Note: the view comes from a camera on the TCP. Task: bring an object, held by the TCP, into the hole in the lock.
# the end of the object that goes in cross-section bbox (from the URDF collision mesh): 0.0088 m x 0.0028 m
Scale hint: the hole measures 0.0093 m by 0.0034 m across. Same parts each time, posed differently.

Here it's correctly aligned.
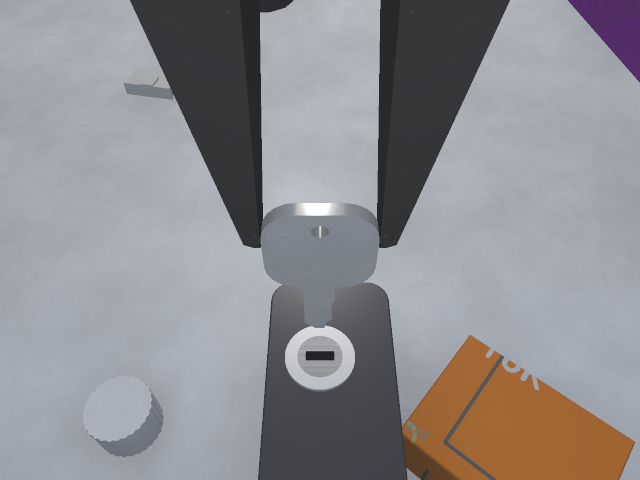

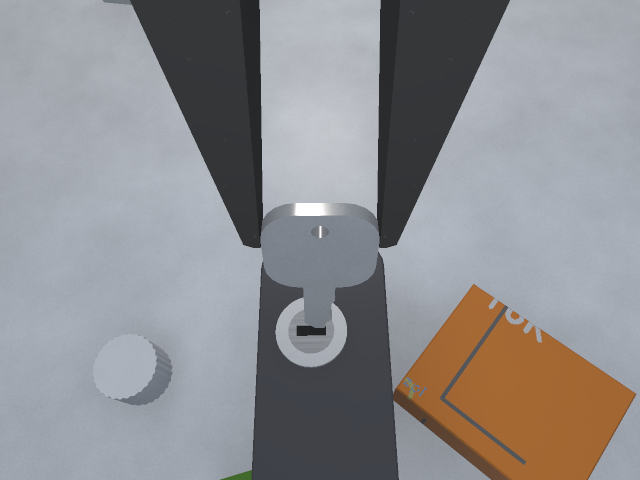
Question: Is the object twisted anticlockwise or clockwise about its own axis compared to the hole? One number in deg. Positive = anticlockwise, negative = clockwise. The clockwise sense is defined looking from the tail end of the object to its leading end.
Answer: 0

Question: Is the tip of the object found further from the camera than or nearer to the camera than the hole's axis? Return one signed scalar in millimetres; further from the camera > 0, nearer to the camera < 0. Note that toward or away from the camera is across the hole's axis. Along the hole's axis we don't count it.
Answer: -2.5

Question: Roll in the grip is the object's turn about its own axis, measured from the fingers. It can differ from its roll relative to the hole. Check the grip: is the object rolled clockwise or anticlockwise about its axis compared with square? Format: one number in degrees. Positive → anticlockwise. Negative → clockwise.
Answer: 0

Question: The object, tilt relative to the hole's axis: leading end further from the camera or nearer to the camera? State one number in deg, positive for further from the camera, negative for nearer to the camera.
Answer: -13

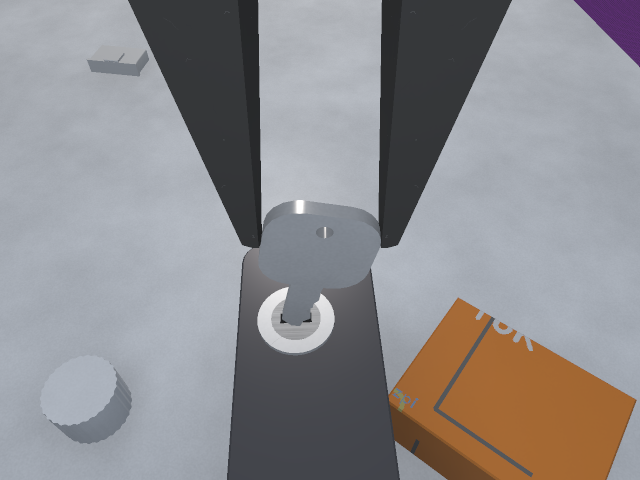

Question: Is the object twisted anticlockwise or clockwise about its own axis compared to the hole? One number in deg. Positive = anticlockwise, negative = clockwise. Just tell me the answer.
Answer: -3

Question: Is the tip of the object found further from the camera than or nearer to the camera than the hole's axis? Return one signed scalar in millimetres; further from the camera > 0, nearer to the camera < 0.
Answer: -1.8

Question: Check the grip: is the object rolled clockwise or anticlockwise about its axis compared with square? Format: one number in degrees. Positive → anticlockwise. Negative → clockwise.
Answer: 0

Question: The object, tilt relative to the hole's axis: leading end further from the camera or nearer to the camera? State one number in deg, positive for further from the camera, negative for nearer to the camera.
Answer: 2

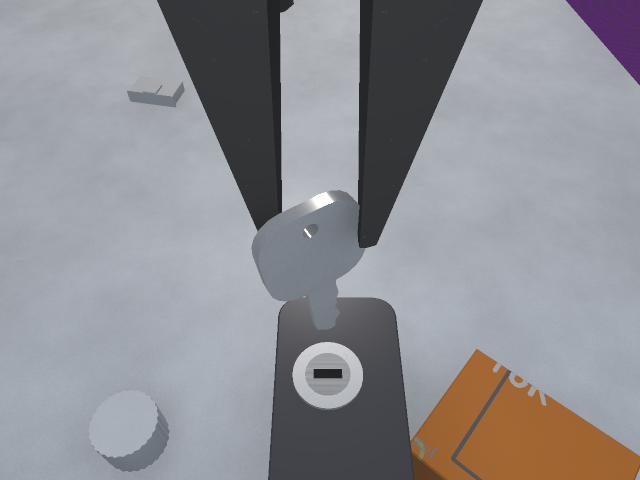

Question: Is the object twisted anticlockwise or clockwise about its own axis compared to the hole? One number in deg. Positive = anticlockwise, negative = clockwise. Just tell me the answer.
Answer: 29

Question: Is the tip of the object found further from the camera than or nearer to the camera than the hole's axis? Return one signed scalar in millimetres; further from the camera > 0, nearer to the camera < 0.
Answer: 4.5

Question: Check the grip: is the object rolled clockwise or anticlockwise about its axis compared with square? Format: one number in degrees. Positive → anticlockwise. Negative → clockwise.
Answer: 29

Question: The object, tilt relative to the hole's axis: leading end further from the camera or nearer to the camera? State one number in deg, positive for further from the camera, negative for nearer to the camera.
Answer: 0

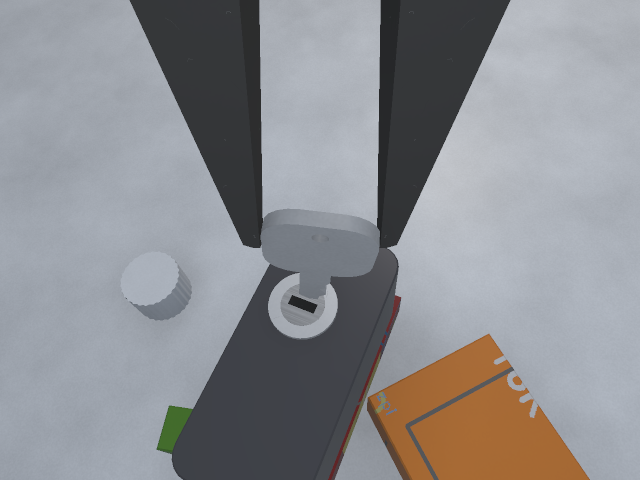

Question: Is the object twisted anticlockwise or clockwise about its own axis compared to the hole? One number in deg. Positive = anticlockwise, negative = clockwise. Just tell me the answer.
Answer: 18

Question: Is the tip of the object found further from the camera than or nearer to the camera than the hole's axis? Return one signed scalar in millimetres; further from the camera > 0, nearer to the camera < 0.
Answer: -2.7

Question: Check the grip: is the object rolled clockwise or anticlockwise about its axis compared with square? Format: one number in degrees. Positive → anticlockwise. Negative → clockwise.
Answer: -6

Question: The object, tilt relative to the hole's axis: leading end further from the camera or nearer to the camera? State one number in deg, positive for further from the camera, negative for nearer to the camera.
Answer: 5

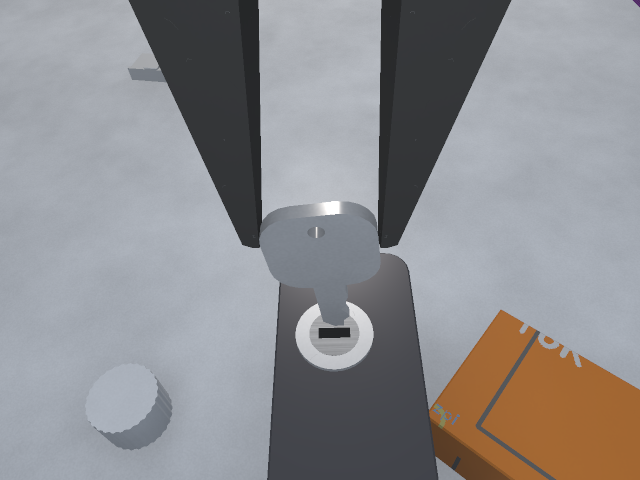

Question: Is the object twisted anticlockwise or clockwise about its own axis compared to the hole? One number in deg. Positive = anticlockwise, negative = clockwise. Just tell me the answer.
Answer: 0

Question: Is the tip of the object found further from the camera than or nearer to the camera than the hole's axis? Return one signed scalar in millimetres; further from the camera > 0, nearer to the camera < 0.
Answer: 2.6

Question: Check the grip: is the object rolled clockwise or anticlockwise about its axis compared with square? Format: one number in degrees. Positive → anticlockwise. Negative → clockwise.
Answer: 0

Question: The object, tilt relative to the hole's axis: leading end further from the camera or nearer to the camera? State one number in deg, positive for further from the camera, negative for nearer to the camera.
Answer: 0

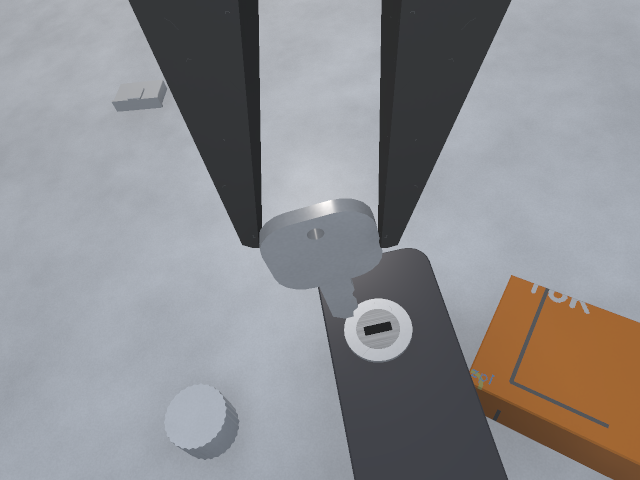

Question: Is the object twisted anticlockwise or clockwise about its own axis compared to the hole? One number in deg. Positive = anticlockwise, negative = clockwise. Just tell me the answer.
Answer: 0

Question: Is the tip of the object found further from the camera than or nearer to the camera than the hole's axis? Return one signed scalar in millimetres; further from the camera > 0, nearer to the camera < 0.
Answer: -4.4

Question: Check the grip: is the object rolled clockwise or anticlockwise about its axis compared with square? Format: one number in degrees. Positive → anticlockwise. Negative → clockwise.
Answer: 9

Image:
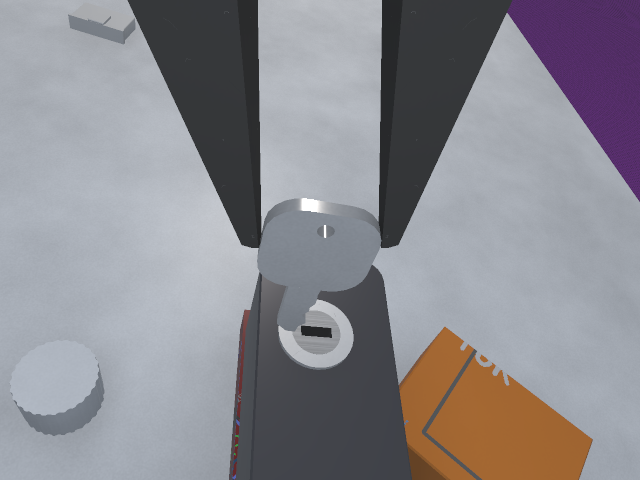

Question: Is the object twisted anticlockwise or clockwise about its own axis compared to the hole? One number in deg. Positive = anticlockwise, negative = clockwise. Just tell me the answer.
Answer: -2

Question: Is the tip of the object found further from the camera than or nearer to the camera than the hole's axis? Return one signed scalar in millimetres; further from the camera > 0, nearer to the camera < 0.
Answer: -3.4

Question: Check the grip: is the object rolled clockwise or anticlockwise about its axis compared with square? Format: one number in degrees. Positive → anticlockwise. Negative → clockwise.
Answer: 1

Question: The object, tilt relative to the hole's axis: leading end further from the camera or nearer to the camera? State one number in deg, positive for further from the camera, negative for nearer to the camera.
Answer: -2
